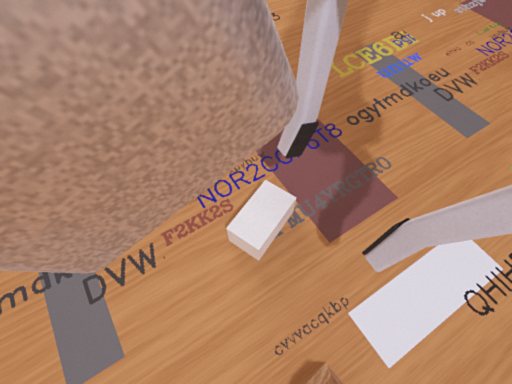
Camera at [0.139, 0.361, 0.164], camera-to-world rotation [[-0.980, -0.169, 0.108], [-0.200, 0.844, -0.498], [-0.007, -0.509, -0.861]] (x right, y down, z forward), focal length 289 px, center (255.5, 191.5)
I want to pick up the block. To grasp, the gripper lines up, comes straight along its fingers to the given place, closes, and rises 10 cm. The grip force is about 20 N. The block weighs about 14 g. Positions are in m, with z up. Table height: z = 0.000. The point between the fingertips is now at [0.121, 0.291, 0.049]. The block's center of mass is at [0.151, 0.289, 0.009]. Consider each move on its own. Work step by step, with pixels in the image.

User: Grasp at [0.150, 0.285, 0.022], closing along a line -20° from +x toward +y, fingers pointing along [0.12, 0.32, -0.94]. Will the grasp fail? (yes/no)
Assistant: Open fingertips: [224, 182] and [309, 227]
Their height above the table: 0.022 m
Way in: clear.
Between the pads: nothing. They close 0.002 m short of it.
Answer: yes

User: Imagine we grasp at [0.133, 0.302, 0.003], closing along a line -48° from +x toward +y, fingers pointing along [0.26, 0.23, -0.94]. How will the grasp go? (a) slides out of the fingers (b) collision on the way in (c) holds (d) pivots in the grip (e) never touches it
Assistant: Open fingertips: [263, 213] and [316, 292]
Their height above the table: 0.003 m
Way in: a finger hits the block at [273, 185].
Answer: b
